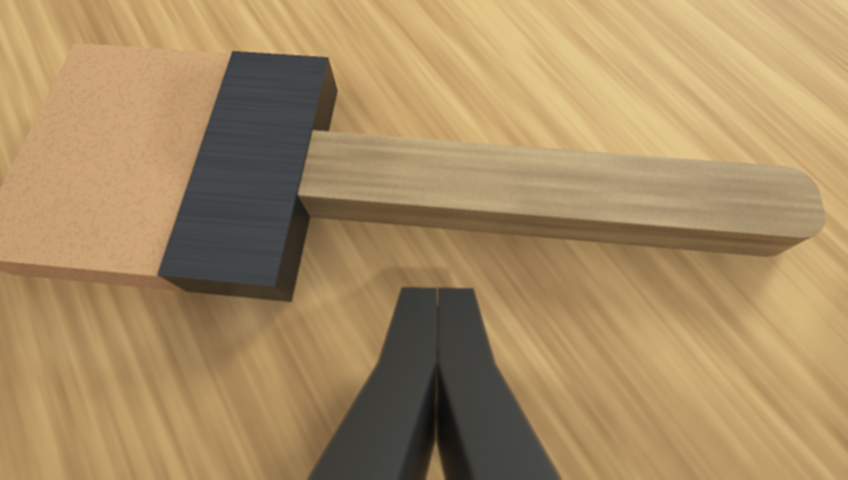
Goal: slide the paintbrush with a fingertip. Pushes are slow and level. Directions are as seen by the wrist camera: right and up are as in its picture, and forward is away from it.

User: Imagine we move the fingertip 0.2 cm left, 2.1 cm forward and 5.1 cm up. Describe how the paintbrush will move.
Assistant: It slides, and turns counterclockwise by about 25° (seen from above).
